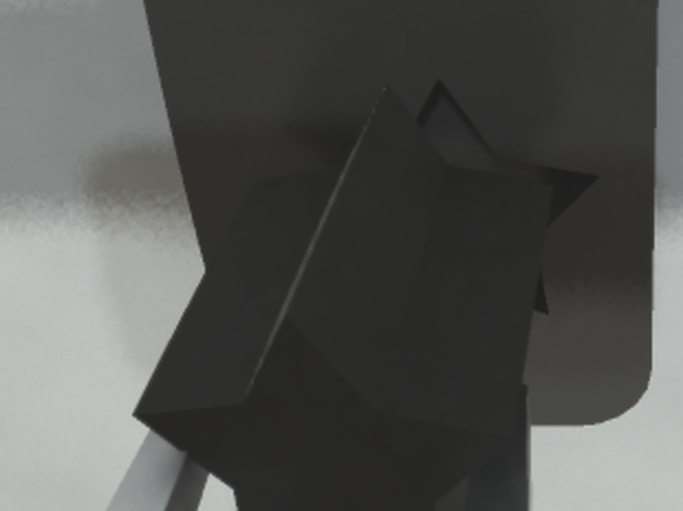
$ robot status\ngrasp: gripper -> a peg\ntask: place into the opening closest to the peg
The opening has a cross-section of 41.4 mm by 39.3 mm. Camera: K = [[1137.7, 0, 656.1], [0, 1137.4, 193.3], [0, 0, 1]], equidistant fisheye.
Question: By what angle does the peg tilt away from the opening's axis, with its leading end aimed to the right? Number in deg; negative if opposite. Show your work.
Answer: Leading end at [404, 224]
30 mm back along its center line: [354, 377]
If it were straight, that would be at [363, 381]
The difference has a component of 9.6 px to the left
At about 8.97 px/mm, that's 9.6 / 8.97 = 1.1 mm
Its rear end leans asin(1.1 / 30) = 2° that way, so its leading end points to the right
=> 2
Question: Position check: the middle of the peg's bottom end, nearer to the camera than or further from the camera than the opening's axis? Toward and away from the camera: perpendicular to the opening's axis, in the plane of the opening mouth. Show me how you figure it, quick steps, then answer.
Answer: Leading end at [404, 224], opening at [452, 216]
Gap along the axis ≈ 7.7 mm
Pushed straight in, it lands at [413, 192]
Its miss has a component of 14.4 px nearer to the camera
Scale that way ≈ 5.91 px/mm
Offset = 14.4 / 5.91 = 2.4 mm
=> nearer
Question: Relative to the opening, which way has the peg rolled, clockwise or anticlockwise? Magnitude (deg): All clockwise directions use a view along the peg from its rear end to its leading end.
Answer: 0°
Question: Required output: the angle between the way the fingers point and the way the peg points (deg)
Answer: 2°
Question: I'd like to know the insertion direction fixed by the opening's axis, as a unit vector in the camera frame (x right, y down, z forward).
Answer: [-0.02, -0.56, 0.83]
